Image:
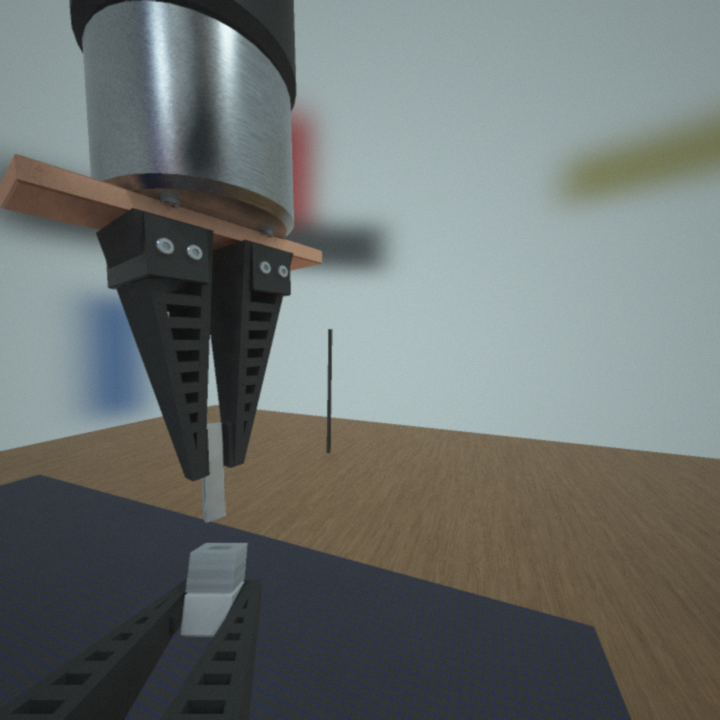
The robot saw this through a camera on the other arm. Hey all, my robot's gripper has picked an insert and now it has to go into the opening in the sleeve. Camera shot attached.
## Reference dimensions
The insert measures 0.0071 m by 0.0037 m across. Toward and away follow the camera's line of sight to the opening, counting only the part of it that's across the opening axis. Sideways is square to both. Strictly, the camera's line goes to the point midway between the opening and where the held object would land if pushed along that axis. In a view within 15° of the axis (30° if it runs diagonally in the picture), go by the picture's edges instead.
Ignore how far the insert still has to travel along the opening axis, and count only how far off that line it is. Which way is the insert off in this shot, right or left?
It's off to the left.
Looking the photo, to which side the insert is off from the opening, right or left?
Left
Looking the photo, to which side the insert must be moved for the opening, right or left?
Right
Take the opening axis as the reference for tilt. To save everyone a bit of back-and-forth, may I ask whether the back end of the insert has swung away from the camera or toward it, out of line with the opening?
Toward
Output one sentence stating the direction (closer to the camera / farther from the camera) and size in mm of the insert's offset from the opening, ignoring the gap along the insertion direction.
The insert is 6.4 mm farther from the camera.
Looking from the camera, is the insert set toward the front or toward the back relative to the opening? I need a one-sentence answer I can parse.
It is set toward the back.
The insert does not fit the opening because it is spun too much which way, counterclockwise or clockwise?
counterclockwise
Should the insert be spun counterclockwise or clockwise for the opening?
Clockwise
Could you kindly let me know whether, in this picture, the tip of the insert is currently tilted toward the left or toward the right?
The tip is tilted toward the right.
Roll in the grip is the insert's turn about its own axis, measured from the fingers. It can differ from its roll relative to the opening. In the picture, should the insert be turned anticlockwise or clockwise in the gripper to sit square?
anticlockwise
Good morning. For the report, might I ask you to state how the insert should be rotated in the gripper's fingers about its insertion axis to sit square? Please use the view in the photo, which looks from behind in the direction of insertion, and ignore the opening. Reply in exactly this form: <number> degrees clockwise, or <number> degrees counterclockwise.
14 degrees counterclockwise
